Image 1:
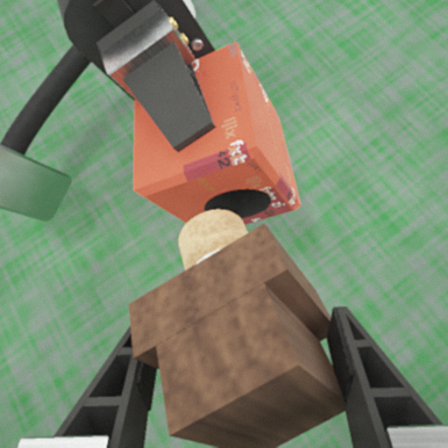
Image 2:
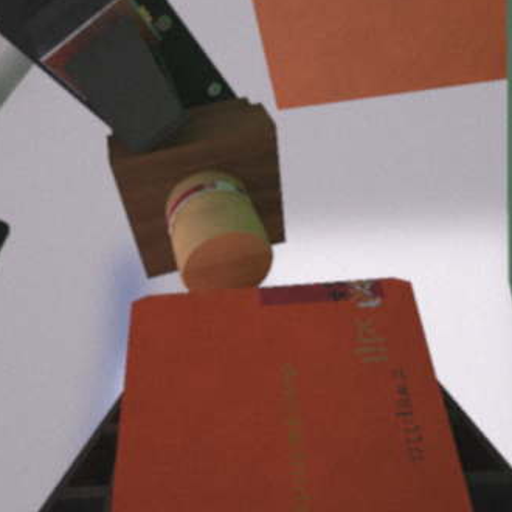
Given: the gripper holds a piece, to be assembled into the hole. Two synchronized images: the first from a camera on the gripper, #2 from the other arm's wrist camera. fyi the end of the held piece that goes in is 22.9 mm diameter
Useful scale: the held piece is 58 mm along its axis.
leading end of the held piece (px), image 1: (211, 233)
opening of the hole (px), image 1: (237, 205)
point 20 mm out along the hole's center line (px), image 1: (245, 255)
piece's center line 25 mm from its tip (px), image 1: (232, 295)
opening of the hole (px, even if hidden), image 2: (289, 330)
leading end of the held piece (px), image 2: (228, 268)
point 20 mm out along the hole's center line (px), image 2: (281, 255)
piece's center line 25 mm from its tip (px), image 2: (208, 207)
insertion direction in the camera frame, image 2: [0.07, 0.81, -0.59]
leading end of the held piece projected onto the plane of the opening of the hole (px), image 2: (230, 324)
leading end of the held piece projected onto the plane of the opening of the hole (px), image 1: (207, 197)
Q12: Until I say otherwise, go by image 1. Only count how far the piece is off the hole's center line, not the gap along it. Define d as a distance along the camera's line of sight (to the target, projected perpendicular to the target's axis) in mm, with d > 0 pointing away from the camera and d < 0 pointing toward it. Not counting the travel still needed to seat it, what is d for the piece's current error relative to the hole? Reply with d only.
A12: -9.8
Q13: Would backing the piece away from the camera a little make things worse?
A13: No
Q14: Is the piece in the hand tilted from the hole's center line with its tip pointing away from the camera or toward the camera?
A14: away
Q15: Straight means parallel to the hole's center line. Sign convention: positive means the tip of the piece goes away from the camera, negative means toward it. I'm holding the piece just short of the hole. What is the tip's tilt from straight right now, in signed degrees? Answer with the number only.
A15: 19
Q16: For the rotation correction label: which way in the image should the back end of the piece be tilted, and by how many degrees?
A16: Left, 11°
